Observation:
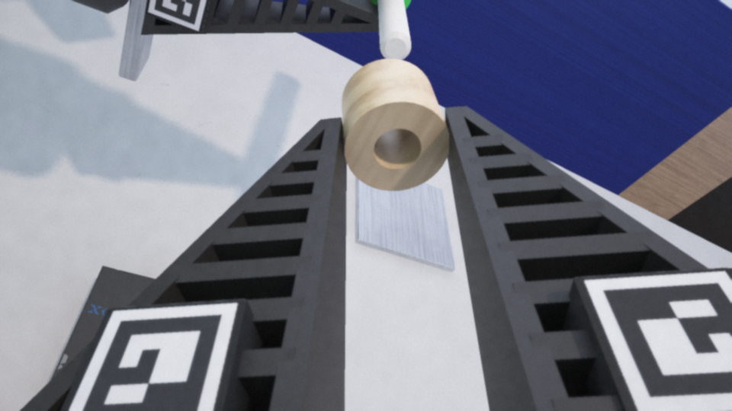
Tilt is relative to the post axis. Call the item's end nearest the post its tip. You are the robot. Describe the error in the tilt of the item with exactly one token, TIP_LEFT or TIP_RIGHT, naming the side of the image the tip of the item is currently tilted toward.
TIP_LEFT

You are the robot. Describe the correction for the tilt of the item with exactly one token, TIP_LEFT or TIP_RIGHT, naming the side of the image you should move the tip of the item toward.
TIP_RIGHT

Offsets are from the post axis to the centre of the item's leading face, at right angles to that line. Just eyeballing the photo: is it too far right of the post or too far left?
It's too far left.

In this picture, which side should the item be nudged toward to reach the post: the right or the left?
It should be nudged toward the right.

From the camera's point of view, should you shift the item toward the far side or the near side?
The near side

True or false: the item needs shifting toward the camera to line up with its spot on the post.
True

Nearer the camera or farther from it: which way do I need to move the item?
Nearer the camera.
